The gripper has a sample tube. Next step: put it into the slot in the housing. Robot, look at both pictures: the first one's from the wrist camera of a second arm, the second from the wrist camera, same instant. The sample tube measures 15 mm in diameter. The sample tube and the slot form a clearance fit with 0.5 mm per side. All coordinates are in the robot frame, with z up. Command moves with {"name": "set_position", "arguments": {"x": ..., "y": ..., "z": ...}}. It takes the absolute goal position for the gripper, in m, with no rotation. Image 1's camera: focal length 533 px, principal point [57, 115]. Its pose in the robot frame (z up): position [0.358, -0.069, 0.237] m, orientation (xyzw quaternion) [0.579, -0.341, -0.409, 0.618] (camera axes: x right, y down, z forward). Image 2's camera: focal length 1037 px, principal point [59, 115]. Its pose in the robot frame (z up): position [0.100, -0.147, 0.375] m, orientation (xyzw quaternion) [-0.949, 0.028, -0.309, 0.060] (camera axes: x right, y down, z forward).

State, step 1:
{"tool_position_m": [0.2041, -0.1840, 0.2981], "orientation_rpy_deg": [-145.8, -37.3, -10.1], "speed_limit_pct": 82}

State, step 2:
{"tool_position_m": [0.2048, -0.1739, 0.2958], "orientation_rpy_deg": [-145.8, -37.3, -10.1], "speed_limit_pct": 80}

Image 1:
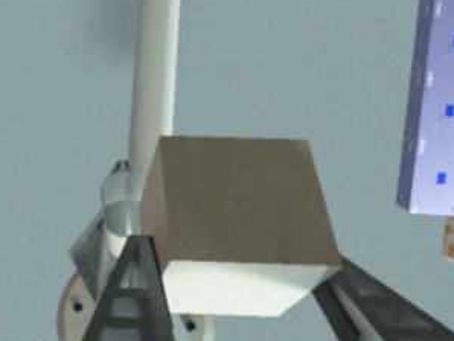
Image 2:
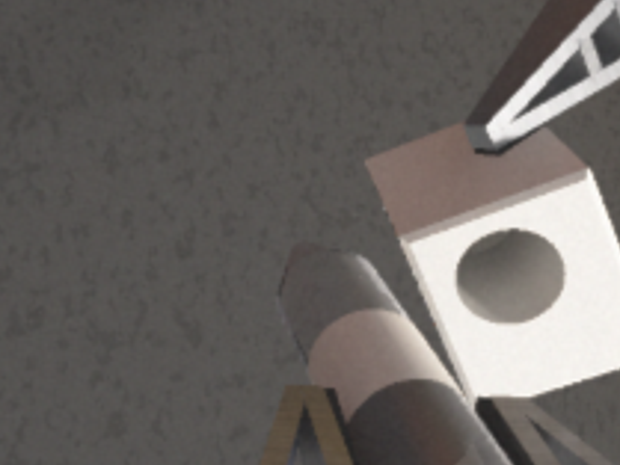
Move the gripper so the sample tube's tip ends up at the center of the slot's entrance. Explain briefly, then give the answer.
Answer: Now at [0.2048, -0.1739, 0.2958]
Move by [0.0232, -0.0065, 0.0198]
x: 0.2048 + 0.0232 = 0.2280
y: -0.1739 - 0.0065 = -0.1804
z: 0.2958 + 0.0198 = 0.3156
So: {"name": "set_position", "arguments": {"x": 0.2280, "y": -0.1804, "z": 0.3156}}
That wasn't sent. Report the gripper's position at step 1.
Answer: [0.2041, -0.1840, 0.2981]
